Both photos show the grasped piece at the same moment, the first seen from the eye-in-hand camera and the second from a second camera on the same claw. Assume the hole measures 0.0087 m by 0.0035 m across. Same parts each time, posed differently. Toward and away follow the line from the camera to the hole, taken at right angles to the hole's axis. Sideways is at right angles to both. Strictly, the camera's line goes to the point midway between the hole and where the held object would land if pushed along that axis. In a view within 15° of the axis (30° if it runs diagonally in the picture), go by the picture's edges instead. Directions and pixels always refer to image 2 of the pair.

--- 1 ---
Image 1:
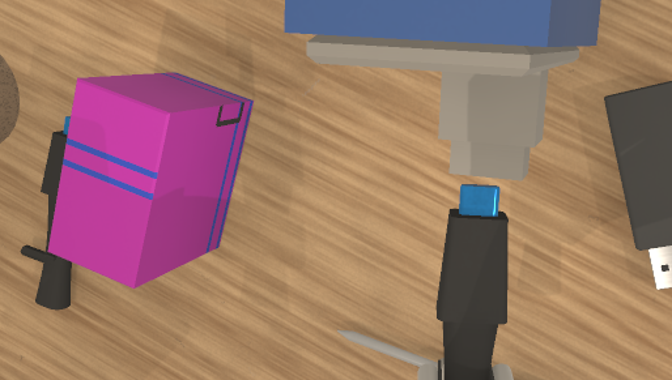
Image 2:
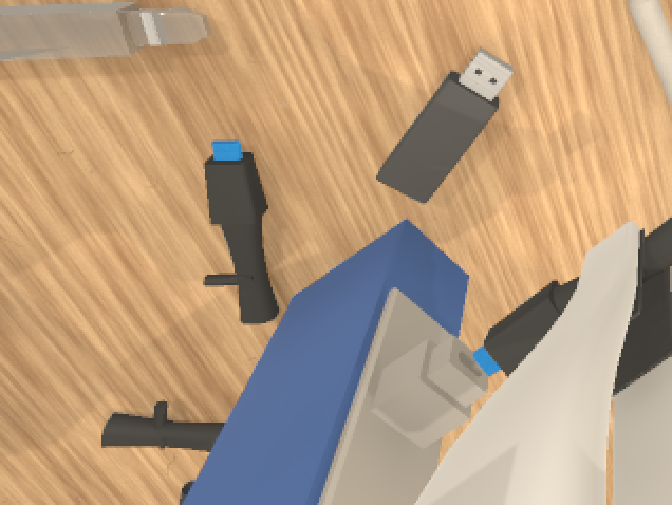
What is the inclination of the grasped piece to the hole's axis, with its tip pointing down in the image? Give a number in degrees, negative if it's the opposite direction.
-1
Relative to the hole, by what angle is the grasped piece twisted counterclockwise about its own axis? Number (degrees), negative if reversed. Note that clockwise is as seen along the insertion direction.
-15
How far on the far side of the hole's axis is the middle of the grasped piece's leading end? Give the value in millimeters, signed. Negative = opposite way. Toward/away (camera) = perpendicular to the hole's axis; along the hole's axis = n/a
0.4
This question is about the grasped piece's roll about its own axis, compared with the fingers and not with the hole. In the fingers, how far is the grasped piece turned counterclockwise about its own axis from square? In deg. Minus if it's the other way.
0
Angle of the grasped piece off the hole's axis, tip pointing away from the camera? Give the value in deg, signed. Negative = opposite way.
1
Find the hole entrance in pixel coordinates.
x=470, y=364
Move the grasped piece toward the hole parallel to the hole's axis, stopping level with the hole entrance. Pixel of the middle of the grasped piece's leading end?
x=473, y=369

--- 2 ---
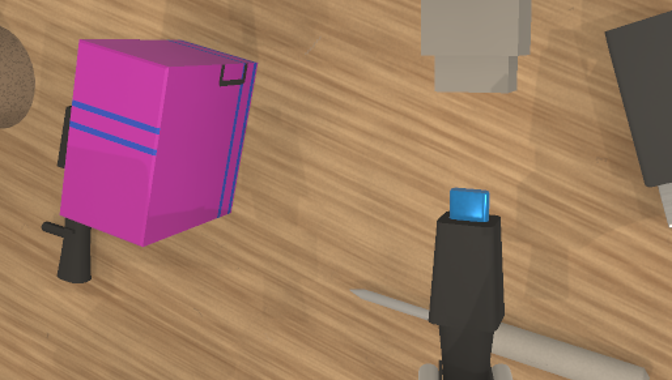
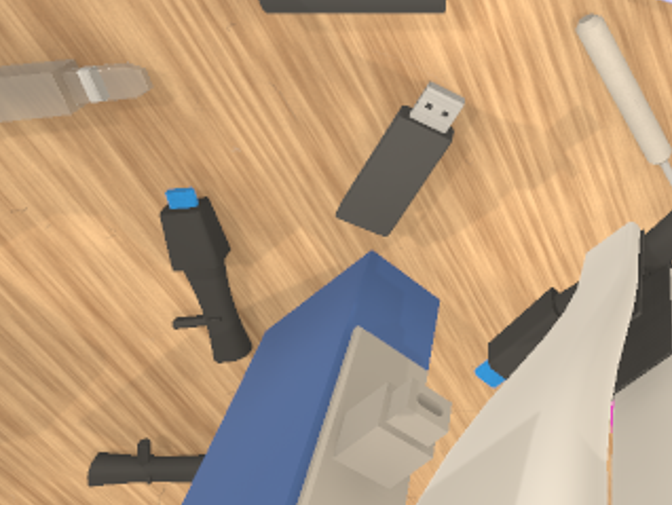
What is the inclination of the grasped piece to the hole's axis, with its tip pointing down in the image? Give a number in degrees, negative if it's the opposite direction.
1
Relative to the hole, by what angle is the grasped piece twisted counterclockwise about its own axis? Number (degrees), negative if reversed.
0
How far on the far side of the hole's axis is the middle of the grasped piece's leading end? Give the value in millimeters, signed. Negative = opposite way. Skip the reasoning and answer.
-3.3
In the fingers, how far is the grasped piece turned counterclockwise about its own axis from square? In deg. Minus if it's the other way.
18
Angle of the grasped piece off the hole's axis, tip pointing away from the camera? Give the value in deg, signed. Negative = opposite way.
-4
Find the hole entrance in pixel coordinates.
x=430, y=404
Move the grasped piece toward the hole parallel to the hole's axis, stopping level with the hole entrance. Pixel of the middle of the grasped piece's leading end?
x=427, y=419

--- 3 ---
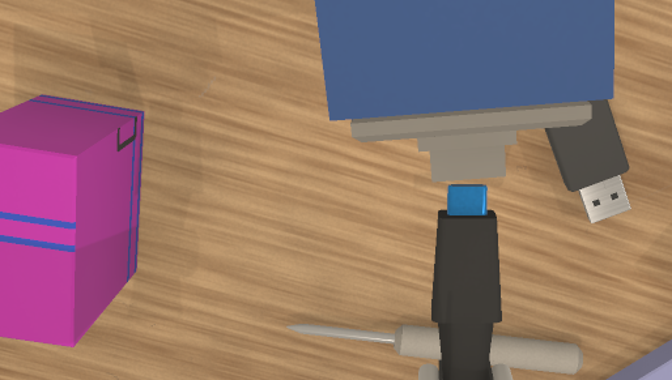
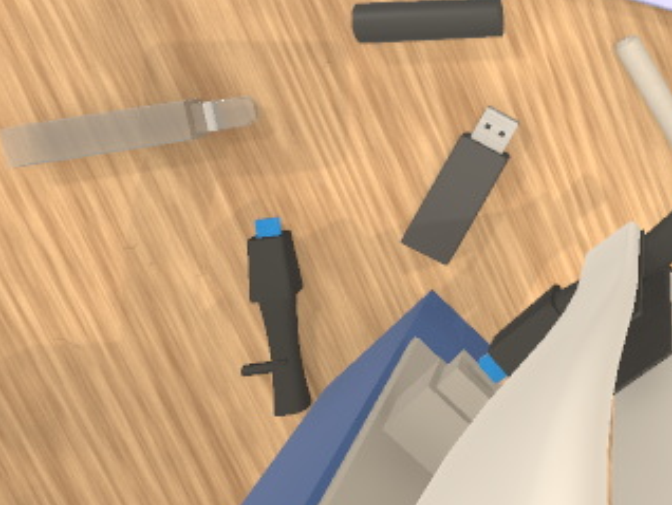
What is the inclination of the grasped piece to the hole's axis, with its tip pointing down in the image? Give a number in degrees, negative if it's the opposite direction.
-7
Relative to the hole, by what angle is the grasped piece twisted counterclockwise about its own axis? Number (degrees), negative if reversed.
0
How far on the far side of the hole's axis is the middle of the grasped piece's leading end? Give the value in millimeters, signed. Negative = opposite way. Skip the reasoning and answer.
-0.3
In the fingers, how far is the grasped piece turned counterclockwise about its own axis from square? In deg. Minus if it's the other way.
0
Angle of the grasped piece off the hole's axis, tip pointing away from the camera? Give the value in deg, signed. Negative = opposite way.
6
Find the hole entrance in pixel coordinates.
x=480, y=377
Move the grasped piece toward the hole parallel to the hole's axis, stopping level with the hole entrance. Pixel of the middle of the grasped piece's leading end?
x=480, y=378

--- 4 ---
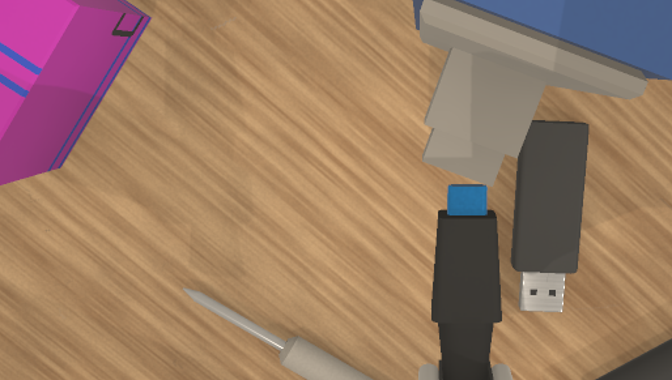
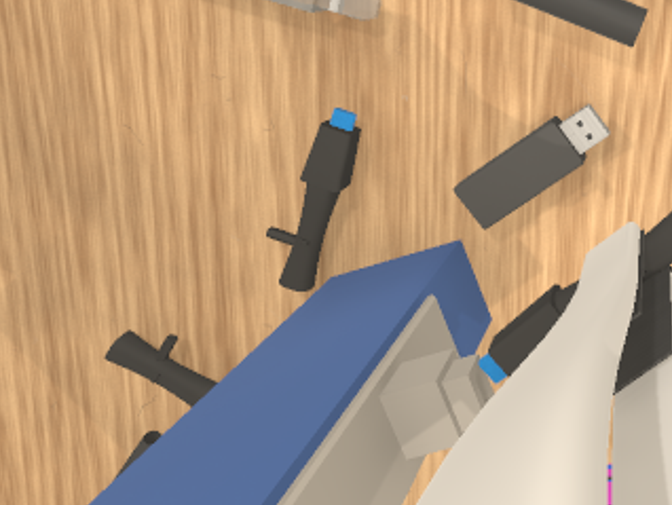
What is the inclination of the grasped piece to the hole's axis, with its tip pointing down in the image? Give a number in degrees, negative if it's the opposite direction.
18
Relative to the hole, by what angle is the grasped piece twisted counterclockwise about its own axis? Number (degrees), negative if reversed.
0
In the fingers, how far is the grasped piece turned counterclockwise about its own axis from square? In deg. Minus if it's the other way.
0
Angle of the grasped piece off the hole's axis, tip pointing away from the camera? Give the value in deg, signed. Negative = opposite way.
10
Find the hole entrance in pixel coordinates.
x=483, y=388
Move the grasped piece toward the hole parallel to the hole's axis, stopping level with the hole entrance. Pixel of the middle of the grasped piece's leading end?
x=480, y=373

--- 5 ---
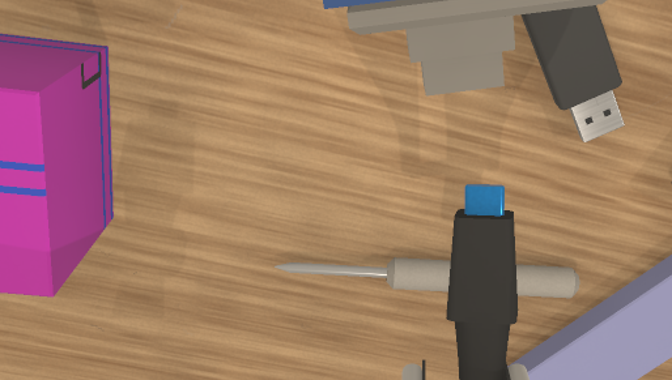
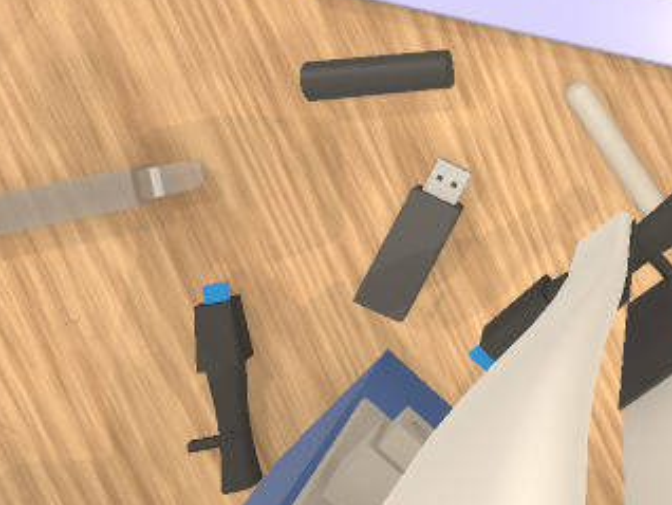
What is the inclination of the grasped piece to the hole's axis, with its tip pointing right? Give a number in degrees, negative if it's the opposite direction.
-9
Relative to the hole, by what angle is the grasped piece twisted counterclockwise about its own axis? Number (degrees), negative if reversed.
12
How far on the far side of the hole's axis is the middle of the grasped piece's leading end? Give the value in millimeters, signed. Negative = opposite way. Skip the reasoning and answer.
0.2
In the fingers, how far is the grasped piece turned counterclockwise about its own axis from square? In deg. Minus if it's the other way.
9
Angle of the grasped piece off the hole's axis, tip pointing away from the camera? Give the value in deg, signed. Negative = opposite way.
10
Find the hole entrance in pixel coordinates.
x=424, y=433
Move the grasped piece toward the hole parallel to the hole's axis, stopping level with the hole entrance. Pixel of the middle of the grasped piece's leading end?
x=417, y=425

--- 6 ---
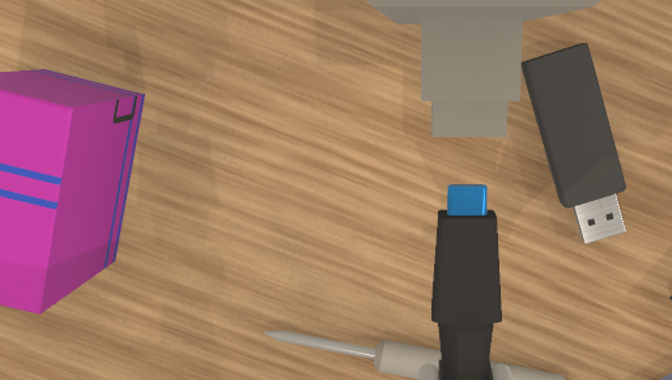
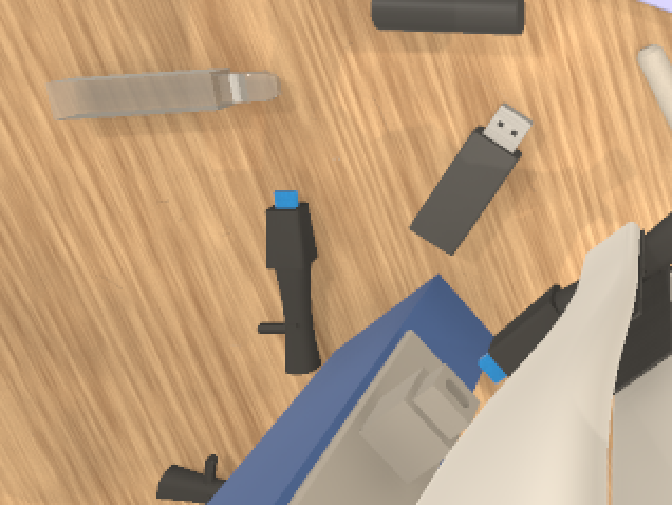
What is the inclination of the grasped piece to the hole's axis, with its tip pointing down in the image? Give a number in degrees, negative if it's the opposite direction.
0
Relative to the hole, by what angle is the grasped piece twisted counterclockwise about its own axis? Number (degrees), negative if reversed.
0
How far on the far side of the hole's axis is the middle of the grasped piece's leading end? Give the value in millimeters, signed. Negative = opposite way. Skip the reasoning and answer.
0.0
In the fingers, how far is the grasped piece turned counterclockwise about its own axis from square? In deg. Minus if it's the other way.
0
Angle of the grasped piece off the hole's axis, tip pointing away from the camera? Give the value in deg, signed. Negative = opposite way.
0
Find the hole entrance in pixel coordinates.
x=457, y=393
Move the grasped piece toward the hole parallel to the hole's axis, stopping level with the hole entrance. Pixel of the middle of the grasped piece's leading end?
x=457, y=393
